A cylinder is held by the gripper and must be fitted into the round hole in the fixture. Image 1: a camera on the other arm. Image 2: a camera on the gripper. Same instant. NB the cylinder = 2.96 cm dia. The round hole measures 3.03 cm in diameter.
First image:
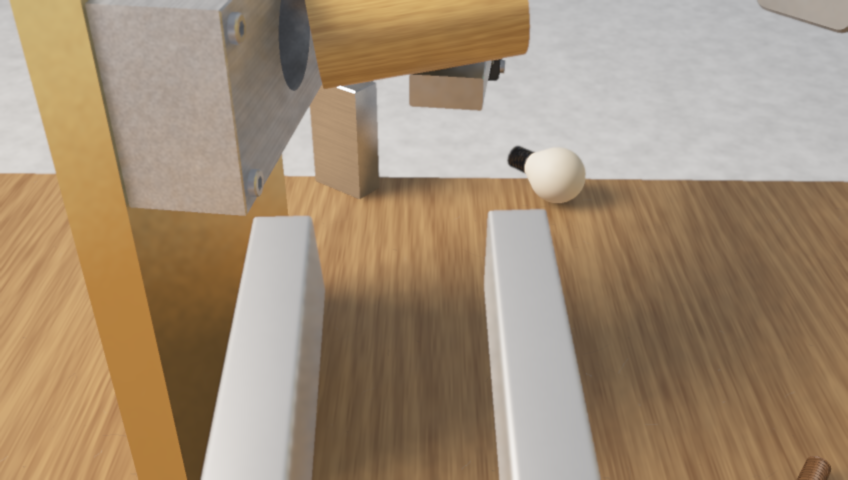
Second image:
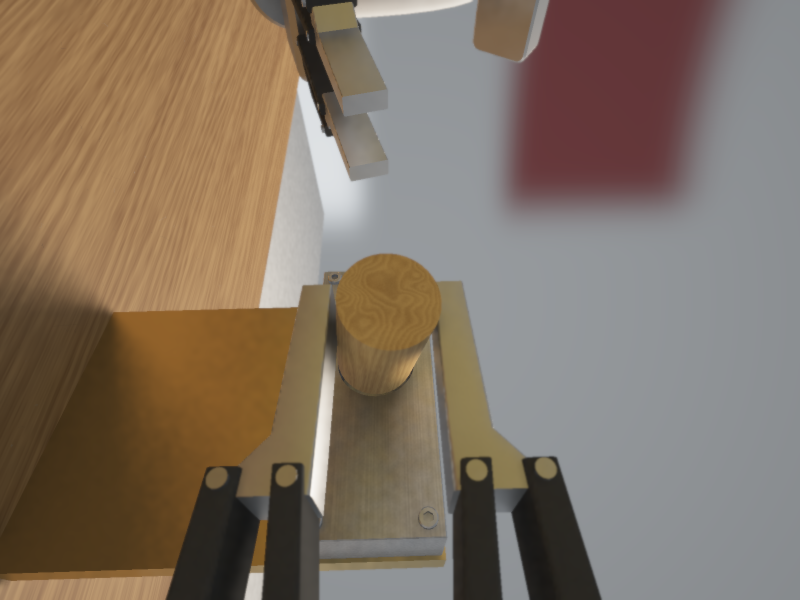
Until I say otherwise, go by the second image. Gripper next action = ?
Tilt the cylinder's rear end 6° left and 16° away from the camera, pivoting on its tip. Then guide it straight in.
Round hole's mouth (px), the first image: (295,31)
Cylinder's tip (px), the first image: (312,31)
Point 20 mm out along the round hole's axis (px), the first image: (371,35)
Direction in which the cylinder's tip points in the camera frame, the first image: [-0.98, 0.18, -0.06]
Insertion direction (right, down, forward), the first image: [-0.99, -0.08, 0.09]
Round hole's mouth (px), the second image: (376,361)
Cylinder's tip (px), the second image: (375,356)
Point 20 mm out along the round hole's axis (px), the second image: (373,332)
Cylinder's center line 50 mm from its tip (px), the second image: (388,304)
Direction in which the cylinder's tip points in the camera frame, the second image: [-0.12, 0.41, 0.90]
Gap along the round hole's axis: 4.6 mm
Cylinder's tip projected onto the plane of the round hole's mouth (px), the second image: (376,362)
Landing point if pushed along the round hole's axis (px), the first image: (295,31)
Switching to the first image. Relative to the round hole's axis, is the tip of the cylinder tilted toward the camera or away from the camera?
Toward
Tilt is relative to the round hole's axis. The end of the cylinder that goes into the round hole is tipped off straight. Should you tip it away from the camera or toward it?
away
